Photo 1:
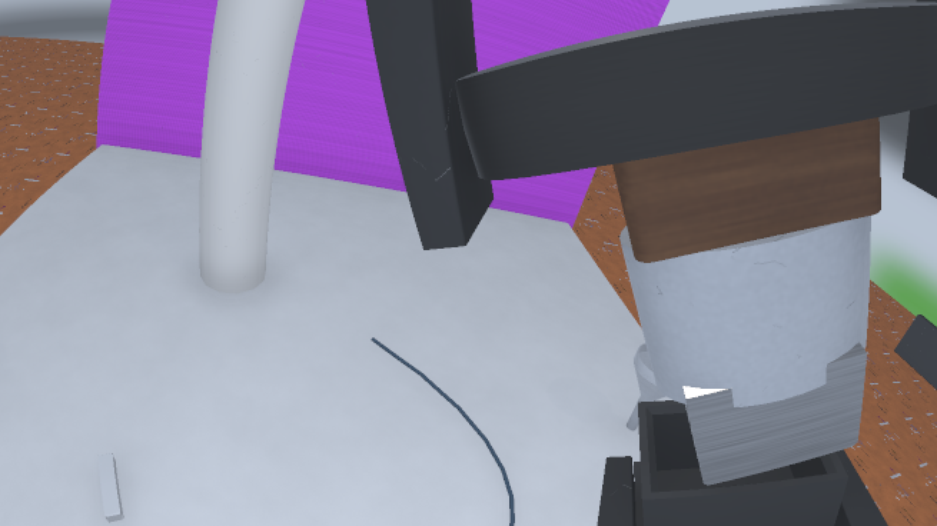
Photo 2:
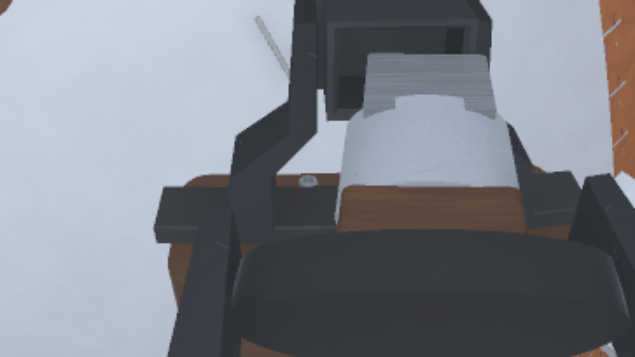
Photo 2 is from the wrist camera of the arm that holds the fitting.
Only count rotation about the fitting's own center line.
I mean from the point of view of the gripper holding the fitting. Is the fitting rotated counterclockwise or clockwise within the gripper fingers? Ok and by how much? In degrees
0°

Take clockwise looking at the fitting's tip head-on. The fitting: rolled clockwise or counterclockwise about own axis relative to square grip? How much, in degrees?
0°
